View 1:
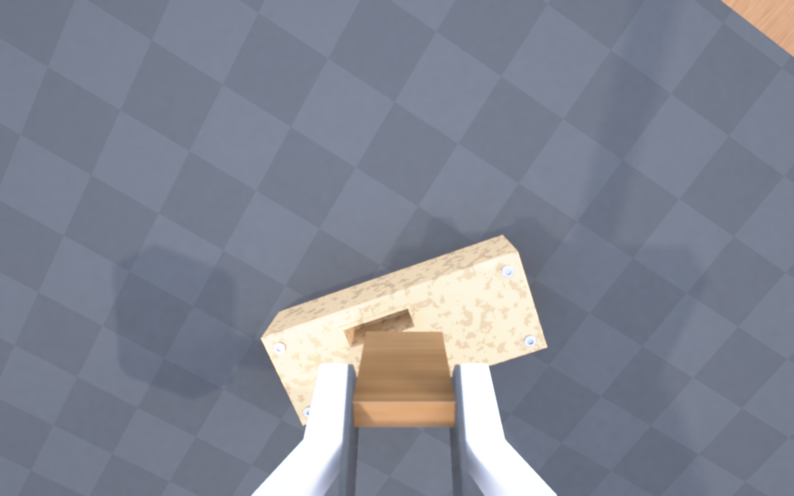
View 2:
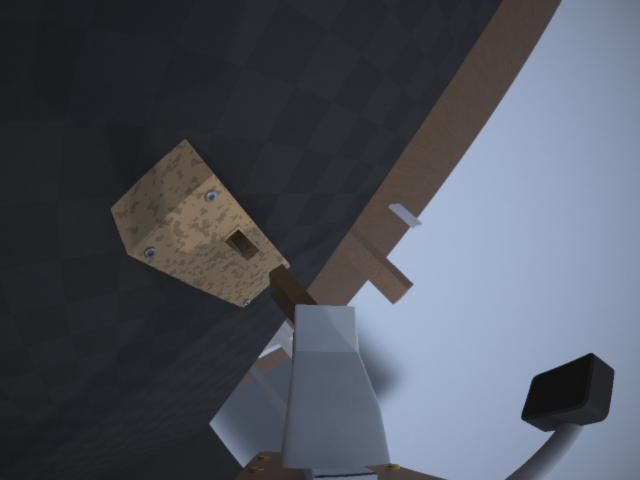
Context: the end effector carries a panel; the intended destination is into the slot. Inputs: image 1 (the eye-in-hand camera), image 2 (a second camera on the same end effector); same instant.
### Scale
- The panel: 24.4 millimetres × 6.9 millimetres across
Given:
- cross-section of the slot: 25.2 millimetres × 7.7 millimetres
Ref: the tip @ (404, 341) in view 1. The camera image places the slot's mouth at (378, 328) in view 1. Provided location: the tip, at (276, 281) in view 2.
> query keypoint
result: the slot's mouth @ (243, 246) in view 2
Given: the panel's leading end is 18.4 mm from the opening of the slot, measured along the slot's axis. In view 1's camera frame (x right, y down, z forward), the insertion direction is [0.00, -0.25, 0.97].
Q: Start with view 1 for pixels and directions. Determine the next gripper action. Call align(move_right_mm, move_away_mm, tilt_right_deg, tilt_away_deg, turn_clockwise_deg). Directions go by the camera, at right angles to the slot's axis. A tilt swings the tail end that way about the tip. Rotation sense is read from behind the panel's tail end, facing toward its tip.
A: align(-8.9, 4.7, 0, 0, -20)
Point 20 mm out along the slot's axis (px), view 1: (375, 355)
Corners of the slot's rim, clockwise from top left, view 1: (342, 330), (407, 308), (415, 326), (350, 348)
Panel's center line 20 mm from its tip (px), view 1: (404, 373)
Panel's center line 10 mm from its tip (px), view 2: (290, 298)
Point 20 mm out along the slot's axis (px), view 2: (270, 279)
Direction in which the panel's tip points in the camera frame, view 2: [-0.65, -0.66, 0.38]
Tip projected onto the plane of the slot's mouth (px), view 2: (252, 253)
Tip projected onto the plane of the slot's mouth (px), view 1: (404, 318)
